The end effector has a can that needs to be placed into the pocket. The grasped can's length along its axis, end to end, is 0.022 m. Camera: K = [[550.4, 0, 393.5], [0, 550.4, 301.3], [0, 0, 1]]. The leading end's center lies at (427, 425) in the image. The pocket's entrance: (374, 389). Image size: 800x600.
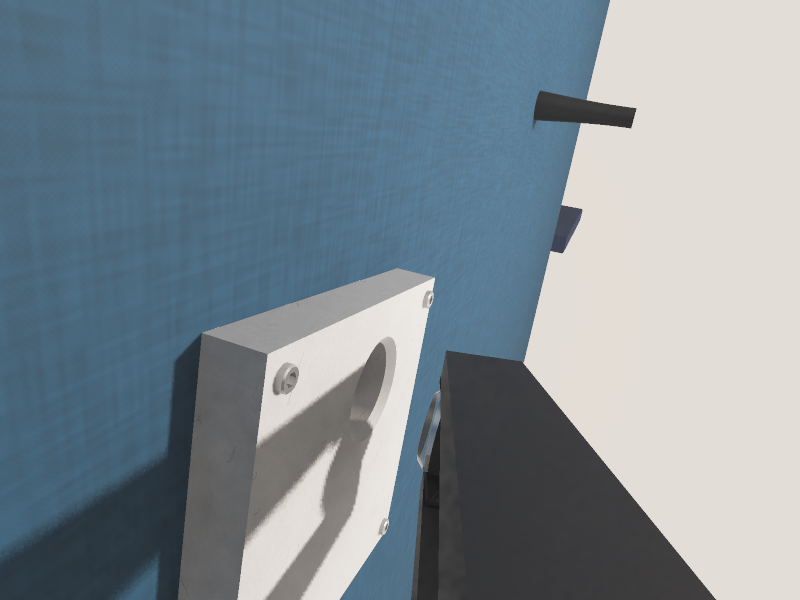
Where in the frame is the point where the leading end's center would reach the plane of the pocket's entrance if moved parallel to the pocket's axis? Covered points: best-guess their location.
(371, 407)

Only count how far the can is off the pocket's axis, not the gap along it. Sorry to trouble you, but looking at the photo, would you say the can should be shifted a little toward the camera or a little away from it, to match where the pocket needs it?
toward

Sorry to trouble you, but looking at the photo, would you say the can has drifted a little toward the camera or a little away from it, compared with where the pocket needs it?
away

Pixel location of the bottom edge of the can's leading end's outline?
(417, 459)

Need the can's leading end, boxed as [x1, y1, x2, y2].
[416, 392, 436, 459]

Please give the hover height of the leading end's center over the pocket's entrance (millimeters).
14.5

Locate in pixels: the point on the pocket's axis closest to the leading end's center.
(430, 407)

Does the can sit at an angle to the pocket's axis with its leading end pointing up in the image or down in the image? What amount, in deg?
1° down

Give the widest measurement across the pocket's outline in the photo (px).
95

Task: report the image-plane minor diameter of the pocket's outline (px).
28

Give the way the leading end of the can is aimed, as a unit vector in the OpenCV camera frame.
[-0.95, -0.25, 0.21]

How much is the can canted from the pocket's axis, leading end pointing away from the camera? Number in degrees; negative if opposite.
-6
